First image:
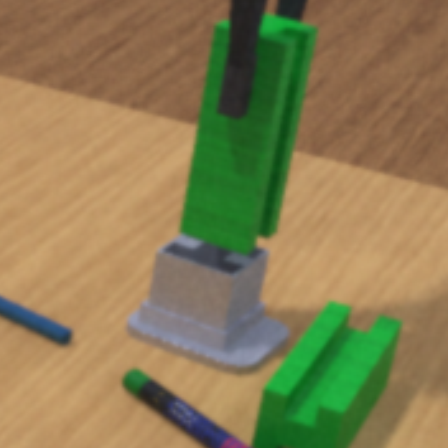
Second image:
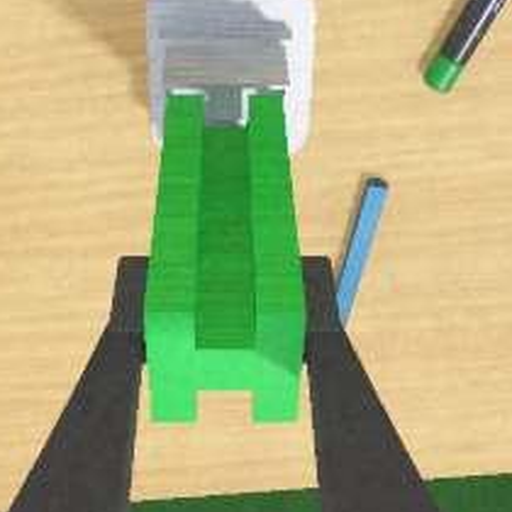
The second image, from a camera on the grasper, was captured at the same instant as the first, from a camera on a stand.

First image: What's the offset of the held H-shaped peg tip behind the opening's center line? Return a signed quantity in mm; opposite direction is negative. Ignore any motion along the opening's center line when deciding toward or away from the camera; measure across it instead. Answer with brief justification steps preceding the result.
The first image: tip at [228, 232], opening at [213, 250]
The second image: tip at [225, 144], opening at [225, 141]
Let g be the gap along the axis, d the offset away from the first image's camera, and s the offset to the right in the first image
s ≈ 4.1 mm
In the first image it looks 7.6 mm out along the axis: 0.91 g + 0.41 d = 7.6
In the second image it looks -0.1 mm across the axis (right is positive): -0.93 d - 0.36 s = -0.1
Solving: g = 9.0 mm, d = -1.5 mm
Final answer: -1.5
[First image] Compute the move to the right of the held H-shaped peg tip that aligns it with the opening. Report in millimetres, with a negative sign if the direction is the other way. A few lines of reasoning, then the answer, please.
Tip at [228, 232], opening at [213, 250]
Gap along the axis ≈ 9.1 mm
Pushed straight in, it lands at [223, 253]
Its miss has a component of 10.8 px to the right
Scale that way ≈ 2.64 px/mm
Offset = 10.8 / 2.64 = 4.1 mm
Final answer: -4.1
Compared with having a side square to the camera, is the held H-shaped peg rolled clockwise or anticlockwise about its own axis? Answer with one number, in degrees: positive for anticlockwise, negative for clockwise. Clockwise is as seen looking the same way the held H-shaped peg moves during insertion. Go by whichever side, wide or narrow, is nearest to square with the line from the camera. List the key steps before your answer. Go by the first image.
Across its tip, its midline runs from [195, 221] to [261, 243]
Square to the camera, that would run from [191, 226] to [264, 239]
So it's rolled about 21° clockwise
Final answer: -21
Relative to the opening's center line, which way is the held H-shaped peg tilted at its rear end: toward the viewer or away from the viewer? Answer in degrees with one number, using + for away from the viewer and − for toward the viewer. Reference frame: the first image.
0
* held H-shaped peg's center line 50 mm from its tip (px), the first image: [251, 110]
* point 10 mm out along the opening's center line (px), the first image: [217, 227]
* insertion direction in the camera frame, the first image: [-0.09, 0.88, 0.48]
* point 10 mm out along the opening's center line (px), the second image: [225, 161]
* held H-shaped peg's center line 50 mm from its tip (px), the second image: [225, 263]
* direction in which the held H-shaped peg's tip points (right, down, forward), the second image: [-0.02, -0.63, 0.77]
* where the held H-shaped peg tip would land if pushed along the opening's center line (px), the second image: [225, 126]
